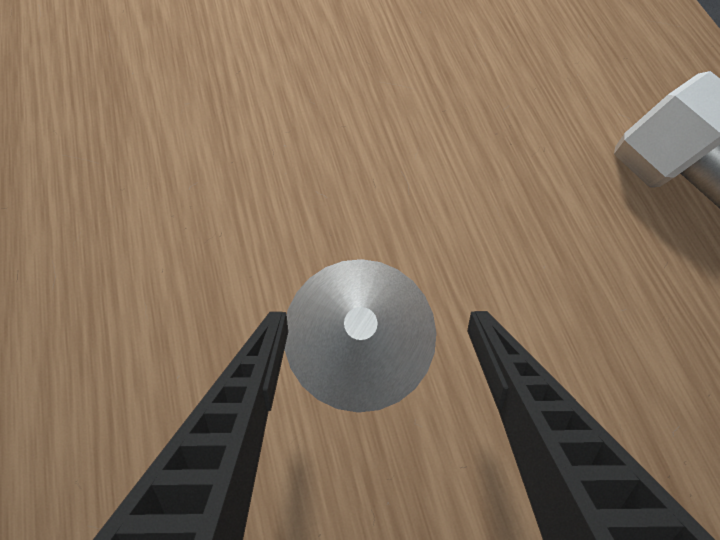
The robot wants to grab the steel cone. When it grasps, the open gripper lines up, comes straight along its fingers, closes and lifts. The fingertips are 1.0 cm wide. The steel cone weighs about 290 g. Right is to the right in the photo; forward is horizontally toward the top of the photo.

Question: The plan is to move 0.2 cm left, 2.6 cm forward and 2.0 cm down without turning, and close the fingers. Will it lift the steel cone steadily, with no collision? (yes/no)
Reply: no

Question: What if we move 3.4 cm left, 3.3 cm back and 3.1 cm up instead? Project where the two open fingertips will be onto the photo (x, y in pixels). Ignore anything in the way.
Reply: [146, 413] and [394, 411]
